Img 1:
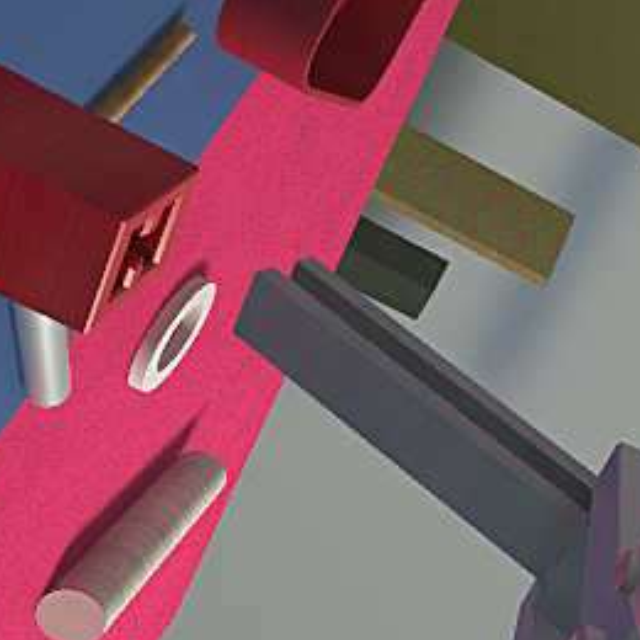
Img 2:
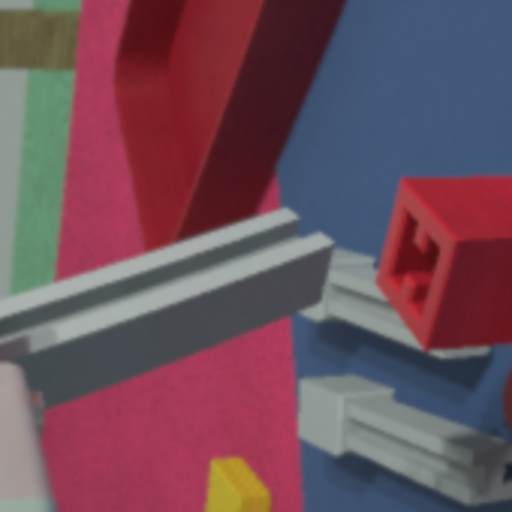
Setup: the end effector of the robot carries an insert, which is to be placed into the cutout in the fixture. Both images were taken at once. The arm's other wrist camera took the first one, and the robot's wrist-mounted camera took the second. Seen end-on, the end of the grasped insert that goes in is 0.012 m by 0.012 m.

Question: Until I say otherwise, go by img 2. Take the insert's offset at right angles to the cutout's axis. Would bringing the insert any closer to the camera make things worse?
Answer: No

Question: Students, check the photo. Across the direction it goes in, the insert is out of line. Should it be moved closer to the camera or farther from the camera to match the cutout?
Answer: Closer

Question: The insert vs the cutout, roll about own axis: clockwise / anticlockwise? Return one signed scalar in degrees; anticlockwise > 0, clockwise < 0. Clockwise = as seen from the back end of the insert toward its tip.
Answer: -3

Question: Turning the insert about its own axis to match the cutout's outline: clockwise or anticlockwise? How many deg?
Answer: Anticlockwise, 3°

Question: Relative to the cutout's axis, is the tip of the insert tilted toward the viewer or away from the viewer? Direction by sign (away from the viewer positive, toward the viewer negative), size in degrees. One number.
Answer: 18

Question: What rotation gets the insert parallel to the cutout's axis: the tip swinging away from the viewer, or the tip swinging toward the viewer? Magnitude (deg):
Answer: Toward, 18°

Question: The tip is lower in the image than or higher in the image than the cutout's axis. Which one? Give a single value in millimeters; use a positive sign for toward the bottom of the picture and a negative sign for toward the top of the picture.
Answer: -2

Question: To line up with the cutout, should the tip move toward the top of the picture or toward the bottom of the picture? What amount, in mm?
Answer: Down, 2 mm

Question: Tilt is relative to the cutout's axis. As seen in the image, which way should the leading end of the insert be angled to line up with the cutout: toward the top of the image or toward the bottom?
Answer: bottom
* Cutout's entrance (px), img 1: (145, 248)
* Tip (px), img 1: (272, 293)
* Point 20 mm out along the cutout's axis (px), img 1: (269, 309)
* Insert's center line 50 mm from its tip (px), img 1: (511, 481)
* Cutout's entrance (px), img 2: (412, 263)
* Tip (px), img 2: (303, 255)
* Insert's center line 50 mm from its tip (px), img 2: (47, 347)
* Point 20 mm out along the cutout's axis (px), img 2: (304, 268)
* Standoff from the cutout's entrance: 19 mm
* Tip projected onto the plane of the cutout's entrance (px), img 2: (402, 251)
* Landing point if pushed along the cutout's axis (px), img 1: (160, 237)

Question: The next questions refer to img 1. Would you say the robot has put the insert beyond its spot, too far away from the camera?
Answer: Yes

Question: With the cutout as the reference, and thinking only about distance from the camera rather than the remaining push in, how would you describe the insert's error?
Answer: Further from the camera than the target

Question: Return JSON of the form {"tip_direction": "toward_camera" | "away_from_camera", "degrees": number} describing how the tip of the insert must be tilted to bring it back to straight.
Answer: {"tip_direction": "toward_camera", "degrees": 20}
